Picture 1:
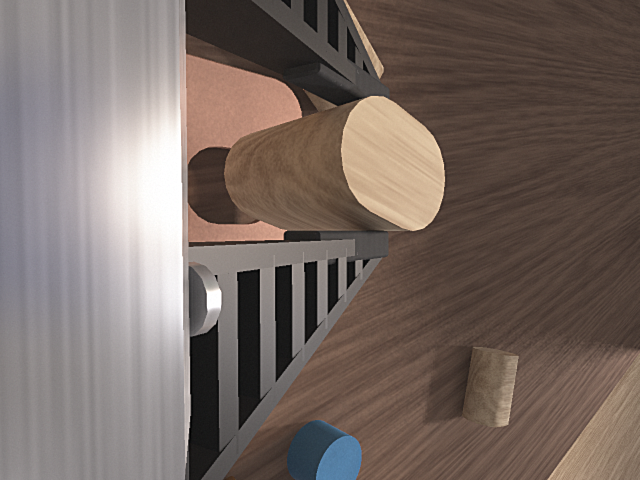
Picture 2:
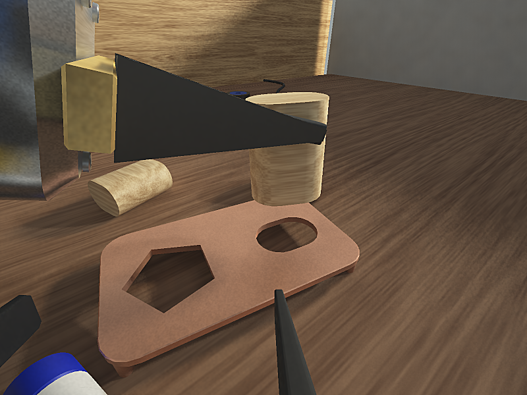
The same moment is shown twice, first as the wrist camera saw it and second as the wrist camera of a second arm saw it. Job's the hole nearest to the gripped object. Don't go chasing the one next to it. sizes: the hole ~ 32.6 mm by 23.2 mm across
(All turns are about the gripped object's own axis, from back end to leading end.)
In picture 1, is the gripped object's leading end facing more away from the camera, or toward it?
Away
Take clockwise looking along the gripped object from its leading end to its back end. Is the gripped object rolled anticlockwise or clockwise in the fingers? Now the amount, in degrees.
Anticlockwise, 18°
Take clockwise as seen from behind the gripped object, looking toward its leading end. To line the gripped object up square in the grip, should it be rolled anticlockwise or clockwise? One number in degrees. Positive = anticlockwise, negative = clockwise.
18
